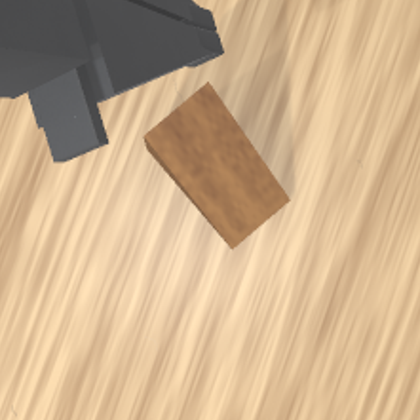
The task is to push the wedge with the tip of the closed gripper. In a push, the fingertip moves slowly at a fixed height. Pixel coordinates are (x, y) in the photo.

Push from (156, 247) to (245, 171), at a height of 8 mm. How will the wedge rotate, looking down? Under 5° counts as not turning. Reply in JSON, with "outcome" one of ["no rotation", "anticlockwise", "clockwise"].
{"outcome": "anticlockwise"}
